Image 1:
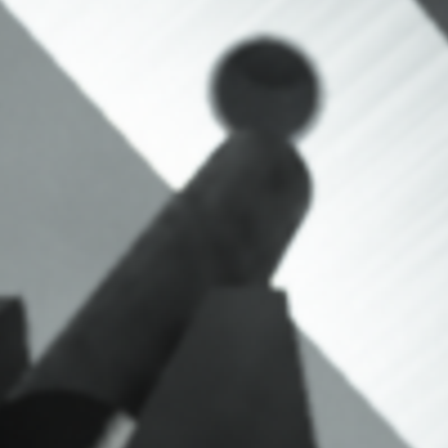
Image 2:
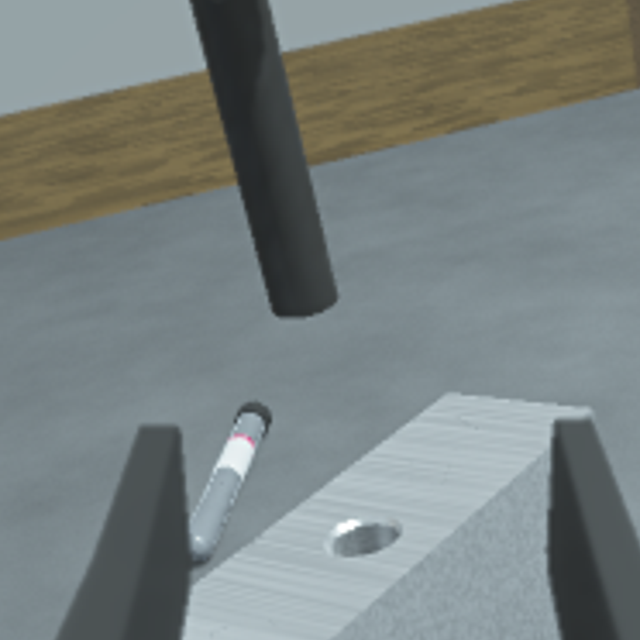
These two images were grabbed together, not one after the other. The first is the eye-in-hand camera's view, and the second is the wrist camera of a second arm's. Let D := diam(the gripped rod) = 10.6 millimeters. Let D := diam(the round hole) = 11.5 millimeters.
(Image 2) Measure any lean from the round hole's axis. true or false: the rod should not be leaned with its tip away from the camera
true

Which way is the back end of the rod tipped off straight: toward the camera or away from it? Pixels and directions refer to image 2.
The back end is tipped toward the camera.
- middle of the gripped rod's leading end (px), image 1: (256, 187)
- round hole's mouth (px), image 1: (266, 93)
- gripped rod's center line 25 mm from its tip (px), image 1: (206, 263)
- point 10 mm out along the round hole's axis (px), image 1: (262, 113)
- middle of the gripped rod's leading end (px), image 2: (304, 302)
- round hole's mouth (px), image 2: (363, 535)
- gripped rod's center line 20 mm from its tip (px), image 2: (274, 180)
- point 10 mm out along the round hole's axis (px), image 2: (350, 482)
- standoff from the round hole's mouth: 41.2 mm
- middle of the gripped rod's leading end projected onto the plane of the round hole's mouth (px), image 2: (360, 534)
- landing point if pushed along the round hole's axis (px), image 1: (273, 89)

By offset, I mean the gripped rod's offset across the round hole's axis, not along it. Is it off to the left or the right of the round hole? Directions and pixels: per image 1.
right

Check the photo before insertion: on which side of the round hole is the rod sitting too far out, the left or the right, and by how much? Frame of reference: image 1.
The right, 0.8 mm

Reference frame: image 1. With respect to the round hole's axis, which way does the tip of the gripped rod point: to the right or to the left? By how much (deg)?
6° right

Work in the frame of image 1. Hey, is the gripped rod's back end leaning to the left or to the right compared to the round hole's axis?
left
